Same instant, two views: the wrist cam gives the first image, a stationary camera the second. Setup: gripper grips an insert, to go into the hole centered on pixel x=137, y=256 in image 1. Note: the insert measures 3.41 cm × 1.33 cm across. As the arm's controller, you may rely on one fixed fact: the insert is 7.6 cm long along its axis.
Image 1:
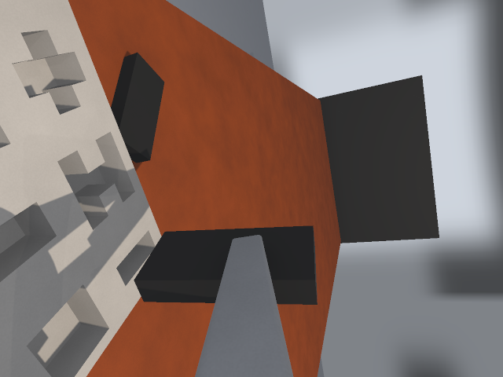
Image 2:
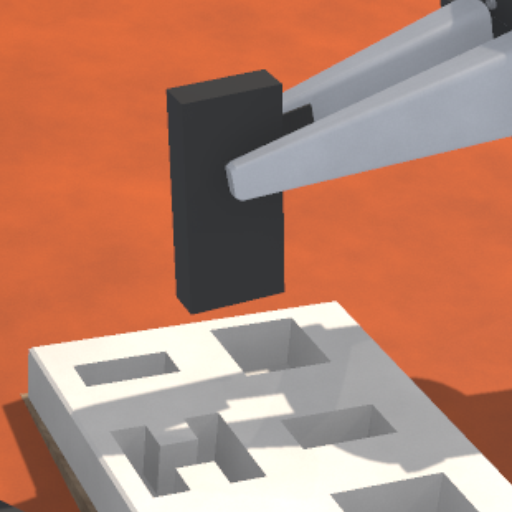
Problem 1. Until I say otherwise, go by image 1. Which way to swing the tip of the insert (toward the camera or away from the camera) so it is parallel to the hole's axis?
away
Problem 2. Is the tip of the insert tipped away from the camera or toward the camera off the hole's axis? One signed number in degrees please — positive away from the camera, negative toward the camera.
-5
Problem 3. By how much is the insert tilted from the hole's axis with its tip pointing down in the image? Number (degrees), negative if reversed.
3
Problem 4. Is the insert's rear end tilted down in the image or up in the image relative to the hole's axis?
up
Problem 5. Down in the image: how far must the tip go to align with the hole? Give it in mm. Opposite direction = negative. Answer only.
-3.5
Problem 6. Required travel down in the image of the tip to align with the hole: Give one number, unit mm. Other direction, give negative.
-3.5
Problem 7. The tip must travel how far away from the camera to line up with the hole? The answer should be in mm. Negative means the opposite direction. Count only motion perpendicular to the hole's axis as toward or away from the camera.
34.8
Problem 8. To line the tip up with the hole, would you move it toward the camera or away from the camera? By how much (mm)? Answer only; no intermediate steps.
away, 34.8 mm
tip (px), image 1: [155, 264]
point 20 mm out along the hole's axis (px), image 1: [165, 257]
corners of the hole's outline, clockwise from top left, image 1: [148, 230], [155, 247], [125, 286], [116, 267]
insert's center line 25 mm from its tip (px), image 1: [203, 263]
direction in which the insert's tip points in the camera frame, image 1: [-0.97, 0.07, 0.23]
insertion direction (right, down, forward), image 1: [-0.95, 0.04, 0.32]
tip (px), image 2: [230, 294]
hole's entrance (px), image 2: [126, 368]
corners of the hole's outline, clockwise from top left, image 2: [72, 365], [165, 351], [180, 371], [86, 386]
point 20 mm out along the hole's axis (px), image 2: [129, 319]
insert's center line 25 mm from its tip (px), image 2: [228, 229]
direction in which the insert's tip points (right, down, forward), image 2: [0.05, 0.85, 0.53]
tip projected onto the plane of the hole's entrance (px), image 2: [222, 388]
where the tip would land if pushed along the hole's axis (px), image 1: [94, 260]
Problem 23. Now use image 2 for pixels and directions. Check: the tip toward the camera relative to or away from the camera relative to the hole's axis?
toward
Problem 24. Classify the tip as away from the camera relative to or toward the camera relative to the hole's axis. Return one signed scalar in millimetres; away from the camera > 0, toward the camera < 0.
-8.5
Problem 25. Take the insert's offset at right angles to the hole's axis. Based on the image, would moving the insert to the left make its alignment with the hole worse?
No
